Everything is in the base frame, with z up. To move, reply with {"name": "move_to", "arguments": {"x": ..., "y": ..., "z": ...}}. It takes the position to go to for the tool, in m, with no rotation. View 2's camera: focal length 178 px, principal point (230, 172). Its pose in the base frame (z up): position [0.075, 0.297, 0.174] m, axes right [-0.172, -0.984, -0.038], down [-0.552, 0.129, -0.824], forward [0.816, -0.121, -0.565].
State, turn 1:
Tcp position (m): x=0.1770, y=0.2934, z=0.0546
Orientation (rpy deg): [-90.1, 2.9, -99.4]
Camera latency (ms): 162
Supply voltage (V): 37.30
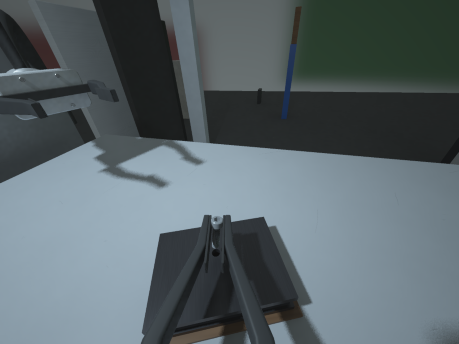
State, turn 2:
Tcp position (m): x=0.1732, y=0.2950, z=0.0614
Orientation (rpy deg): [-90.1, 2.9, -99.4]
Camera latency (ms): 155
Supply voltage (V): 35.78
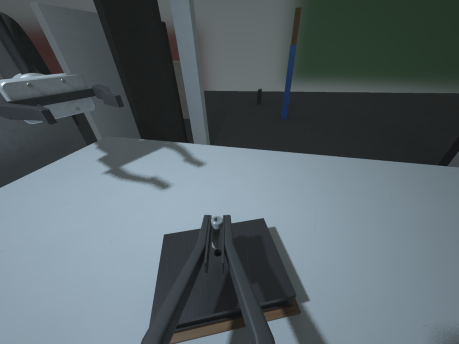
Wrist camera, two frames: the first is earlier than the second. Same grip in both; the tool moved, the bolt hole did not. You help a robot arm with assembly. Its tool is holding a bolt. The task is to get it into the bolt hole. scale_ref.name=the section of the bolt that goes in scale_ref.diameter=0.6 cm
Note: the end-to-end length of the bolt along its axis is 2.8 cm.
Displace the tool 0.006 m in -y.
{"name": "move_to", "arguments": {"x": 0.1732, "y": 0.2890, "z": 0.0614}}

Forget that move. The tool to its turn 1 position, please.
{"name": "move_to", "arguments": {"x": 0.1770, "y": 0.2934, "z": 0.0546}}
